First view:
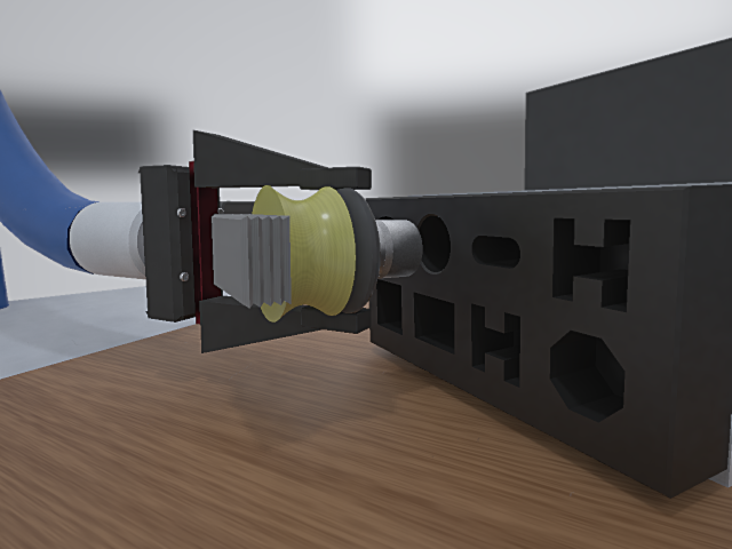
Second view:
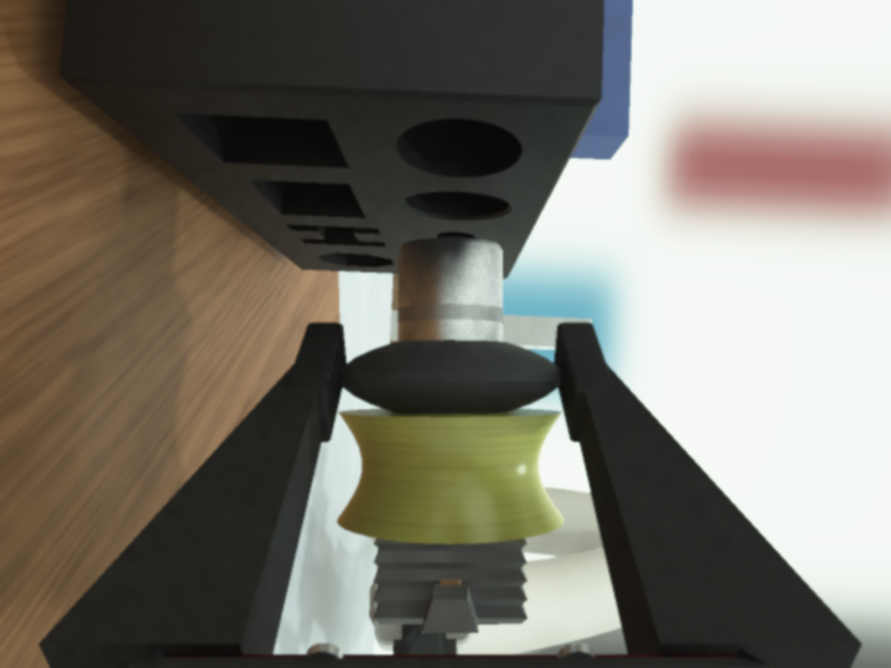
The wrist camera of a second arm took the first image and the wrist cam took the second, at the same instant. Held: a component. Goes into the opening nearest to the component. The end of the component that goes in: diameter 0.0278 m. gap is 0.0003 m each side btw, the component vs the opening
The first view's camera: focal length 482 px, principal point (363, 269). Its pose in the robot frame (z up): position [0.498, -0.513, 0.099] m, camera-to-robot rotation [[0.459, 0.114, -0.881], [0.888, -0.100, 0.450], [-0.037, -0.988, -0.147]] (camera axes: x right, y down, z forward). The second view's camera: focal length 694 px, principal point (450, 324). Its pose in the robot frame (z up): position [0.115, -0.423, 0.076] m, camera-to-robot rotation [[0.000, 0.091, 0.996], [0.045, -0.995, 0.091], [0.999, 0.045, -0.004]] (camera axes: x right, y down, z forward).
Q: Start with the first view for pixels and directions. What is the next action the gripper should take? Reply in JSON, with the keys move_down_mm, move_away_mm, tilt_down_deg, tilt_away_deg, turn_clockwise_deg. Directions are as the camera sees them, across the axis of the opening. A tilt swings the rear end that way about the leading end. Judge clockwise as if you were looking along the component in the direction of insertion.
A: {"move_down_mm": -0.8, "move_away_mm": -4.0, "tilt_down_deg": 2, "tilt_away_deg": 1, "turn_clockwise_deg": 0}
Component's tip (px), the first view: (407, 248)
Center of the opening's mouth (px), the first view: (431, 244)
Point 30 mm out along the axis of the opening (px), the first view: (379, 249)
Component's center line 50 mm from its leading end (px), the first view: (312, 252)
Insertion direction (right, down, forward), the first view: [0.89, -0.10, 0.45]
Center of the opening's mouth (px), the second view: (457, 207)
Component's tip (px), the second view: (450, 247)
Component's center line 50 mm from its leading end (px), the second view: (450, 436)
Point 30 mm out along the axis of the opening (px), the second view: (452, 316)
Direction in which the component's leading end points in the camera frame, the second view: [0.00, -1.00, 0.08]
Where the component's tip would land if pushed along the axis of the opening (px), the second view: (452, 203)
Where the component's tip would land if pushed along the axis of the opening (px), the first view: (427, 246)
